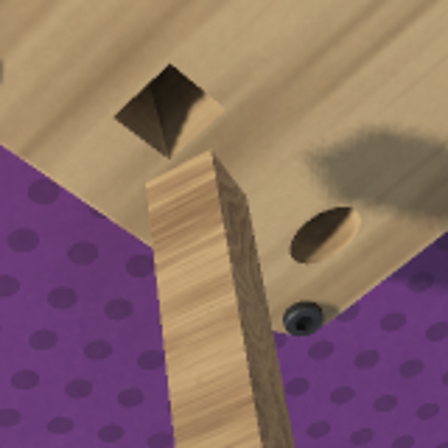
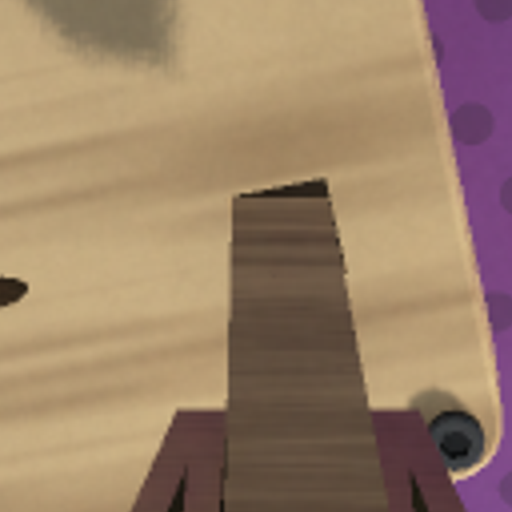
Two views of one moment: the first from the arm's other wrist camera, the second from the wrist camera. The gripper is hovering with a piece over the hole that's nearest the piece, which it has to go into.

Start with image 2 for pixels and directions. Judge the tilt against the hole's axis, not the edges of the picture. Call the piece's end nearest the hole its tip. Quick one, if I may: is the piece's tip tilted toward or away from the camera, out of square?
Away

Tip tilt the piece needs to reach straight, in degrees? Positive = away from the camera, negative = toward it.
-3°

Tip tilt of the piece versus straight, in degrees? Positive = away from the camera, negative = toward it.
+3°

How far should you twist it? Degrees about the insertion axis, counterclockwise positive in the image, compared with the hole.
+13

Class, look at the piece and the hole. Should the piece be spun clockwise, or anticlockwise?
anticlockwise

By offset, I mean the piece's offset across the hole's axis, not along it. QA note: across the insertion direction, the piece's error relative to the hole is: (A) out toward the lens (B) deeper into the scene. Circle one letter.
A

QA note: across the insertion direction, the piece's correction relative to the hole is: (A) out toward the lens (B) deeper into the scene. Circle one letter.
B

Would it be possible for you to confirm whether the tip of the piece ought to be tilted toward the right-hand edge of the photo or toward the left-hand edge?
It ought to be tilted toward the right-hand edge.

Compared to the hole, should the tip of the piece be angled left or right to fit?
Right.

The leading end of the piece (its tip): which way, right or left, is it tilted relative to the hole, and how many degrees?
Left, 5°
